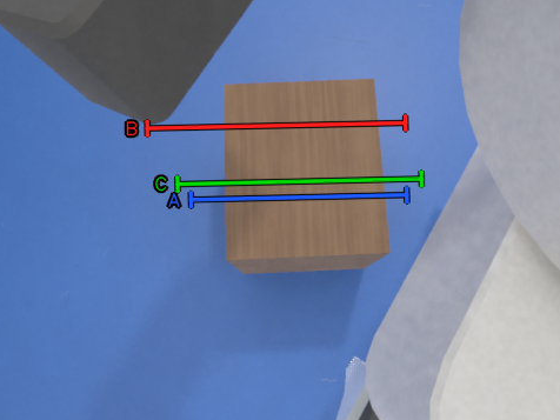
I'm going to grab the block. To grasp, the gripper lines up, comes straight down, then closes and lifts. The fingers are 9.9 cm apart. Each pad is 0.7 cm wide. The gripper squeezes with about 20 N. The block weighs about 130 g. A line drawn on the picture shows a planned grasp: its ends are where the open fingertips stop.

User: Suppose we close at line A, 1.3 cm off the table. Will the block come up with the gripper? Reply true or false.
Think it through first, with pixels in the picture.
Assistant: Open fingertips: (191, 199) and (406, 194)
Way in: clear.
The fingers overlap it by 4.4 cm from their tips.
Width at the pads: 5.6 cm
Once gripped, the pads press on it head-on.
Weight: about 130 g
Center of mass: (302, 187), 0.0 cm horizontally from the middle of where it's gripped
The pads can hold that.
Answer: true
